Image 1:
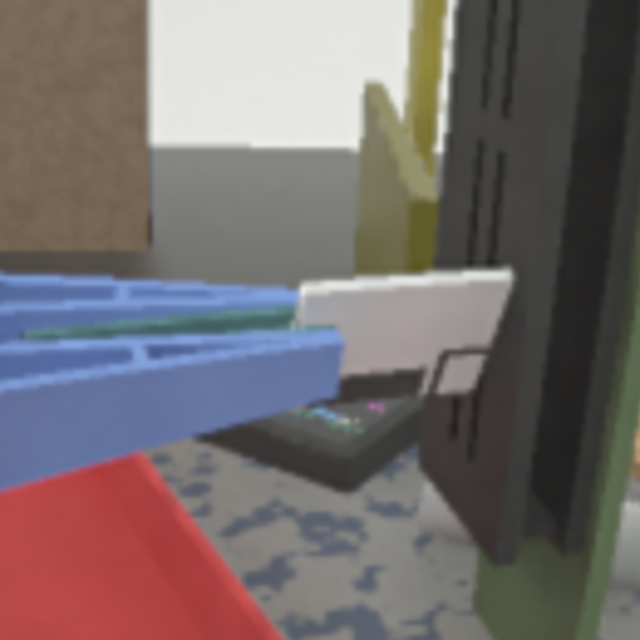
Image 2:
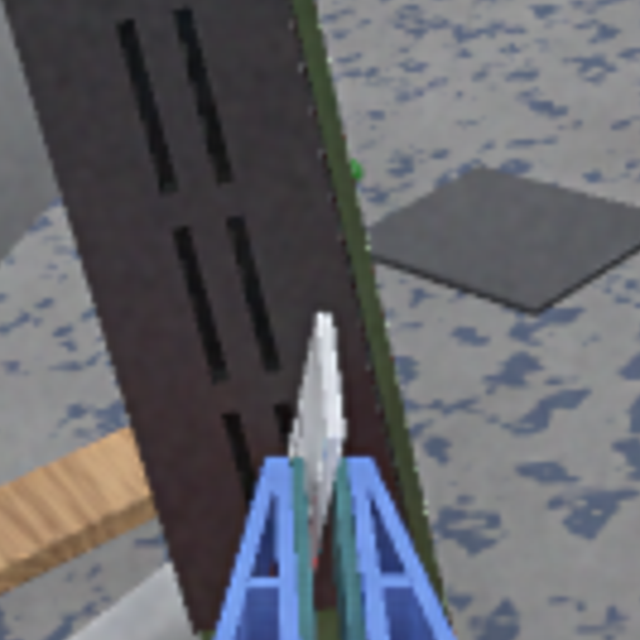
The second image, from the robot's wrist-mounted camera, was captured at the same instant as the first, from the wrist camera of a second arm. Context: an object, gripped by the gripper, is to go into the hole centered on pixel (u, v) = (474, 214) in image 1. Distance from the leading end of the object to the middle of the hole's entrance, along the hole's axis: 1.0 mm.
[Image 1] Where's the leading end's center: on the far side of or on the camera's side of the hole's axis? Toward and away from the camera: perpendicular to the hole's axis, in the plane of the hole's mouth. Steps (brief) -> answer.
Image 1: leading end at (491, 331), hole at (474, 214)
Image 2: leading end at (308, 389), hole at (201, 306)
Let g be the gap along the axis, d the offset away from image 1's camera, and s the offset downward in image 1
s ≈ 18.5 mm
In image 1 it looks -1.8 mm out along the axis: 0.91 g + 0.42 d - 0.02 s = -1.8
In image 2 it looks 15.9 mm across the axis (right is positive): -0.78 d + 0.63 s = 15.9
Solving: g = 0.9 mm, d = -5.4 mm
Answer: Camera's side
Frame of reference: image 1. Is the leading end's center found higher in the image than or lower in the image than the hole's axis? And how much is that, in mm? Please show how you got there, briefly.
Leading end at (491, 331), hole at (474, 214)
Gap along the axis ≈ 1.0 mm
Pushed straight in, it lands at (497, 331)
Its miss has a component of 118.3 px down in the image
Scale that way ≈ 6.39 px/mm
Offset = 118.3 / 6.39 = 18.5 mm
Answer: 18.5 mm lower
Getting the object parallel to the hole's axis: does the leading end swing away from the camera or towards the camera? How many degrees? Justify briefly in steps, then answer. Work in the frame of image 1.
Leading end at (491, 331)
20 mm back along its center line: (369, 342)
If it were straight, that would be at (368, 342)
The difference has a component of 0.8 px towards the camera
At about 2.24 px/mm, that's 0.8 / 2.24 = 0.4 mm
Its back end leans asin(0.4 / 20) = 1° that way, so its leading end points away from the camera
Answer: 1° towards
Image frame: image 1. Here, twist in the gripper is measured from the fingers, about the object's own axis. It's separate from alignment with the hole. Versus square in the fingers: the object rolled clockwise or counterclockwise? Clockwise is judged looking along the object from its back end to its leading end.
Clockwise
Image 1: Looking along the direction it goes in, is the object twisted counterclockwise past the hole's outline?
No.
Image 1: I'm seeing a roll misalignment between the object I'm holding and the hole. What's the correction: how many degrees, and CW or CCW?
22° CCW
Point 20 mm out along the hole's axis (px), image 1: (354, 219)
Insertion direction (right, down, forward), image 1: [0.93, -0.12, 0.34]
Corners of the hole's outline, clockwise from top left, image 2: (170, 229), (188, 225), (230, 381), (213, 384)
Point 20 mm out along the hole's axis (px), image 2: (195, 379)
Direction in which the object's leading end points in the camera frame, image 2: [-0.04, -0.42, 0.91]
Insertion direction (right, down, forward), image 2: [-0.03, -0.43, 0.90]
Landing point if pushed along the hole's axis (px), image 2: (308, 385)
